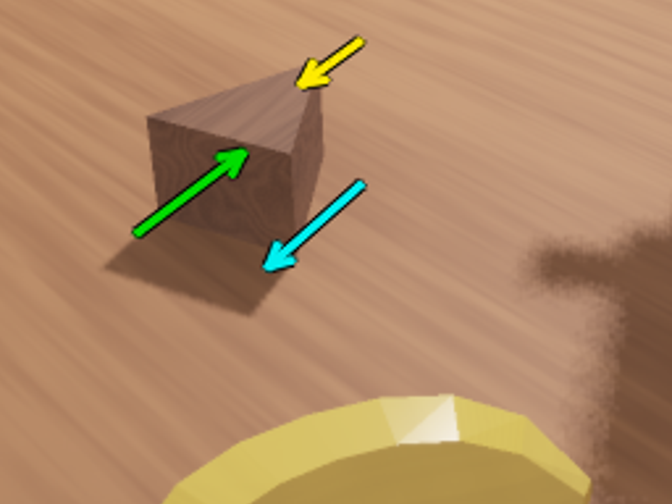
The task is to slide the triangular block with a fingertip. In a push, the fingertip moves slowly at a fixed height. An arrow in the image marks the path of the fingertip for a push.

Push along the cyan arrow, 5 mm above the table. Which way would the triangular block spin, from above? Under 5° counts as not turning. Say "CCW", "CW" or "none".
CW
